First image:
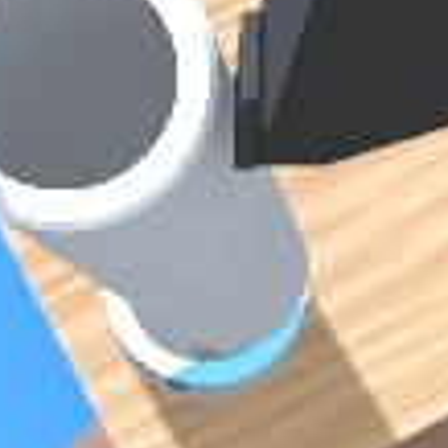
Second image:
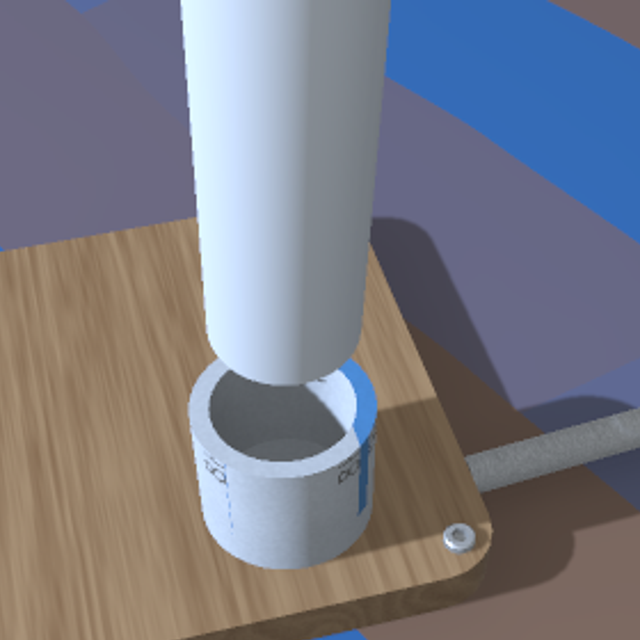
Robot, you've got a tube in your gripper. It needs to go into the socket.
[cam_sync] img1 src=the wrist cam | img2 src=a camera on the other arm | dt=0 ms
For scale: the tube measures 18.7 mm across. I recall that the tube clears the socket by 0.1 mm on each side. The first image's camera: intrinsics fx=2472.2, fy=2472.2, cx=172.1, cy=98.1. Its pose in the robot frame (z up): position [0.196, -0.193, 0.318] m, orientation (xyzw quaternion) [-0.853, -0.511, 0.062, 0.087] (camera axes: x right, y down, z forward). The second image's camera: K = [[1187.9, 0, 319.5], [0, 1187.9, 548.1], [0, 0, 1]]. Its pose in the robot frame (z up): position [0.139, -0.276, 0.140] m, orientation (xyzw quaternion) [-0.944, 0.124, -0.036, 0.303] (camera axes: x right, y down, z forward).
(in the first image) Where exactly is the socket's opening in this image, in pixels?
(205, 283)

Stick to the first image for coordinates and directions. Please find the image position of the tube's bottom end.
(226, 268)

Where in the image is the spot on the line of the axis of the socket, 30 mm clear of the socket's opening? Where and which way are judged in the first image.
(204, 244)

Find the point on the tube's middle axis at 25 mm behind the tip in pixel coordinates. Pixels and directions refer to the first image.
(208, 247)

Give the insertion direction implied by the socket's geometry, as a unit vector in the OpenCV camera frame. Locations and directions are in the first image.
[0.02, 0.21, 0.98]

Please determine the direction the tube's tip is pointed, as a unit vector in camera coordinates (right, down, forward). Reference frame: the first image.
[0.09, 0.15, 0.98]

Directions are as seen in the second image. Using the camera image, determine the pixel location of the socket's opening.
(282, 404)

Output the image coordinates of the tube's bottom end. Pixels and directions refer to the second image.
(284, 324)

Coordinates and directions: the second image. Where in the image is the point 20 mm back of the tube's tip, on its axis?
(284, 198)

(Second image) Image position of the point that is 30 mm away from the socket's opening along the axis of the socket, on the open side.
(273, 214)

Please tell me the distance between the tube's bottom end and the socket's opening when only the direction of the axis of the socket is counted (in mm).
12

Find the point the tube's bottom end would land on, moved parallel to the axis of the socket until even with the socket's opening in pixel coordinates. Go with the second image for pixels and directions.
(287, 391)

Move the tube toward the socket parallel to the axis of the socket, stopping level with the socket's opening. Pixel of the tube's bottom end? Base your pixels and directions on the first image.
(225, 282)

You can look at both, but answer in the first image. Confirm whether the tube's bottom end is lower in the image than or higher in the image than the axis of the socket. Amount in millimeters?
0 mm

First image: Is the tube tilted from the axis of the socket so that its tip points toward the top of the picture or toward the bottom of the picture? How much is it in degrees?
3° up

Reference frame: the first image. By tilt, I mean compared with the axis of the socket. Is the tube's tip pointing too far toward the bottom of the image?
No

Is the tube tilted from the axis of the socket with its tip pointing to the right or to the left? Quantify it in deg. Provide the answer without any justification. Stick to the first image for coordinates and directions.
4° right

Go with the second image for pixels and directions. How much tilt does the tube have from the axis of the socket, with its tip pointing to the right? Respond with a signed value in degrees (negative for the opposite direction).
-2

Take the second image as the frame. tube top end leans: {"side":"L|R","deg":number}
{"side":"R","deg":2}
